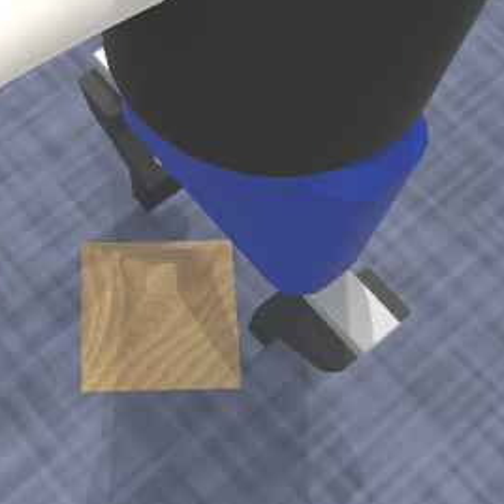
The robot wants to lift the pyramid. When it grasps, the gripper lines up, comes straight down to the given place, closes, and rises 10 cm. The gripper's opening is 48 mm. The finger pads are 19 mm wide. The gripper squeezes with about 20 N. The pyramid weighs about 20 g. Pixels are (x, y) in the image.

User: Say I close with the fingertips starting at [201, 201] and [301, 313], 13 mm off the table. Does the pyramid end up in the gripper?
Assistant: No
